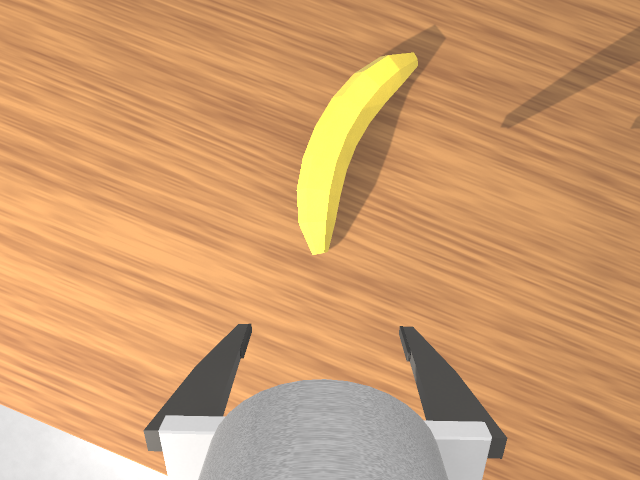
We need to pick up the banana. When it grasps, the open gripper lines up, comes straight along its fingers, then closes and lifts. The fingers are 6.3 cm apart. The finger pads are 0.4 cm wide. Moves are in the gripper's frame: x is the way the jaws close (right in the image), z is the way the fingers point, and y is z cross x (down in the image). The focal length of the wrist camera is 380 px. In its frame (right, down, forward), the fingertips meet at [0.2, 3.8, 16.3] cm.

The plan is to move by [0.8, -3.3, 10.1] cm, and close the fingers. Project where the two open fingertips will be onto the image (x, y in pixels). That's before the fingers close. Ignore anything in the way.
[290, 191] and [389, 192]

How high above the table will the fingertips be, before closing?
0.4 cm

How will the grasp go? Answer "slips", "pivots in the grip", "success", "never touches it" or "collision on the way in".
success
